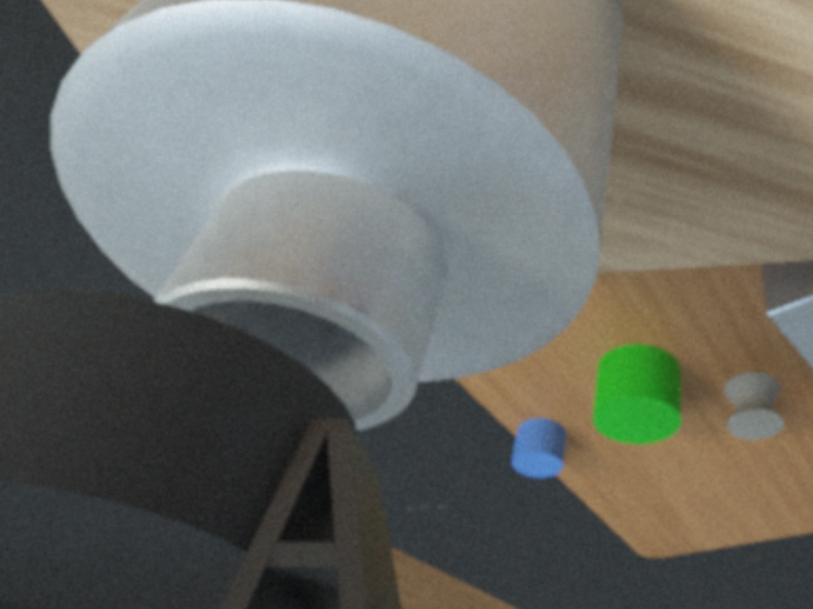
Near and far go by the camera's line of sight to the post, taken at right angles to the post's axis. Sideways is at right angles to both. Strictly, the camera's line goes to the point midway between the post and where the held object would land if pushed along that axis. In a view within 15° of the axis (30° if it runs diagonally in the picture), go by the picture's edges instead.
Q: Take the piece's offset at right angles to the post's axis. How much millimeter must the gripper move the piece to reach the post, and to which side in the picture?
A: 9 mm to the right
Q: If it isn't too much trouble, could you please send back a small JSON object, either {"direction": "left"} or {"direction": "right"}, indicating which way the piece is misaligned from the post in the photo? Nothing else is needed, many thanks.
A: {"direction": "left"}
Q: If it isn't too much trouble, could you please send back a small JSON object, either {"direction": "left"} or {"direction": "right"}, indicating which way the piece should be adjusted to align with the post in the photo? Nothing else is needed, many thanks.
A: {"direction": "right"}
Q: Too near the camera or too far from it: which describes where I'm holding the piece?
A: Too near the camera.
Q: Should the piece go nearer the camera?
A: No
